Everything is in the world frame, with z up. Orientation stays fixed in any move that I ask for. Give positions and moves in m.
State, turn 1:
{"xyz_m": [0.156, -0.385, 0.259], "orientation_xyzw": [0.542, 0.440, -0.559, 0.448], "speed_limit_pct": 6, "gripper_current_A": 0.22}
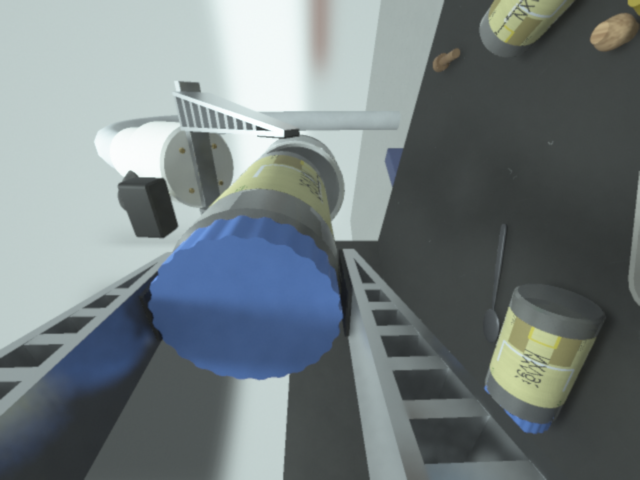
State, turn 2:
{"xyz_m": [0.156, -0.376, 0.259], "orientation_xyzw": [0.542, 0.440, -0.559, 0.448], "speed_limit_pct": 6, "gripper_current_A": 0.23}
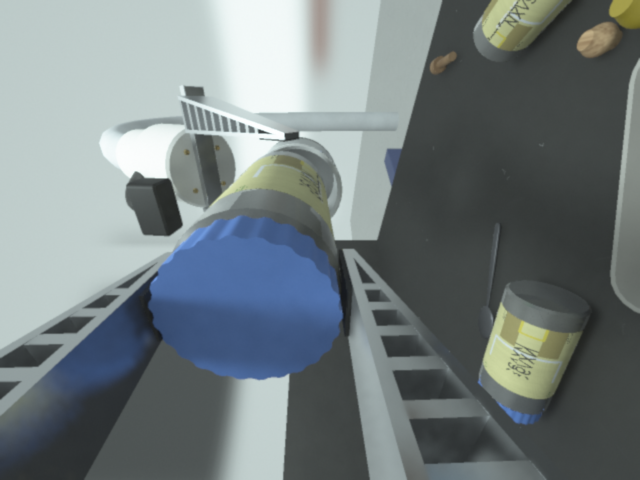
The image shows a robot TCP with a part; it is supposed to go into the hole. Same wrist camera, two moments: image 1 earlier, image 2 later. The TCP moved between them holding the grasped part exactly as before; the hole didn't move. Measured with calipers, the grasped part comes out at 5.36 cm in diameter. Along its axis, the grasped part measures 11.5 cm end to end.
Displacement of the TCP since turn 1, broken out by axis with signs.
[0.000, 0.009, 0.000]
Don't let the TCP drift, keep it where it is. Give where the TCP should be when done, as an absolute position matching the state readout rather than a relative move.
[0.156, -0.376, 0.259]
